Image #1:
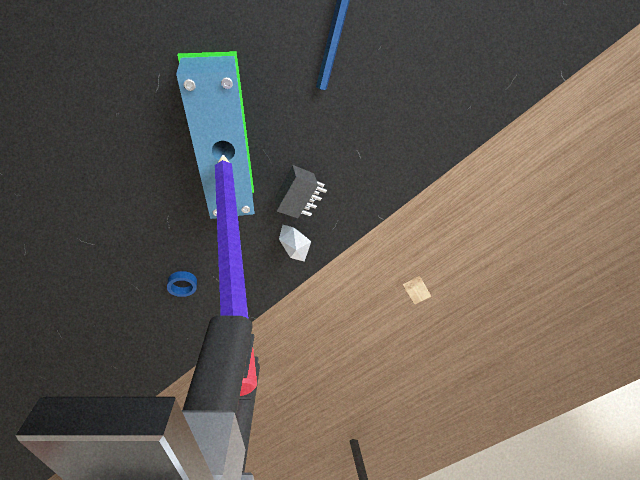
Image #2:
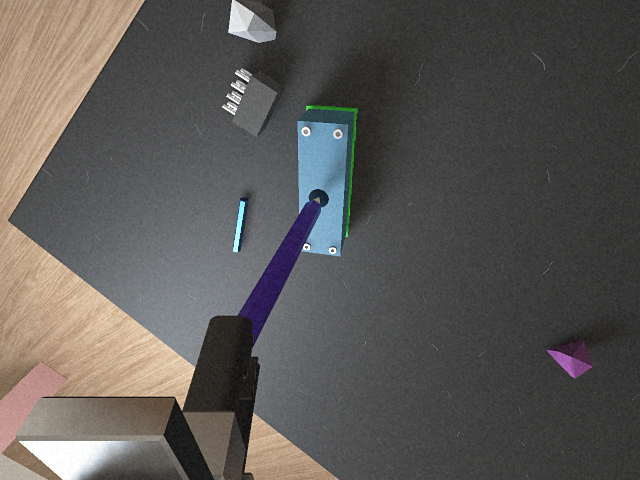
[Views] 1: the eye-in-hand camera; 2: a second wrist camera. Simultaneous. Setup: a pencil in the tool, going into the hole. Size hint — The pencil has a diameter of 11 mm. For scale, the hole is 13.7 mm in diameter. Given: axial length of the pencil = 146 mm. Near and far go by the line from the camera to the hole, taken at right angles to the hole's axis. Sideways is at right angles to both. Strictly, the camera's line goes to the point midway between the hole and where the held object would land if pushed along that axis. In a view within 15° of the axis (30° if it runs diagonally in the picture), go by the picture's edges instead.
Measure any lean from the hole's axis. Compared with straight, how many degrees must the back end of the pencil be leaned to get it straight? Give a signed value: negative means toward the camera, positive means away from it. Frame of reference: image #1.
-2°

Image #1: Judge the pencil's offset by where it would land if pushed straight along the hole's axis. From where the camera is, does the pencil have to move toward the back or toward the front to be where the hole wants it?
front

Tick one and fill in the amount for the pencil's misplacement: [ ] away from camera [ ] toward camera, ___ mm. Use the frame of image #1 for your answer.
Away from camera, 1.7 mm

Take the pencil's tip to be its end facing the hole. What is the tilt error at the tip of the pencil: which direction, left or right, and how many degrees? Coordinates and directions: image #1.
Left, 2°
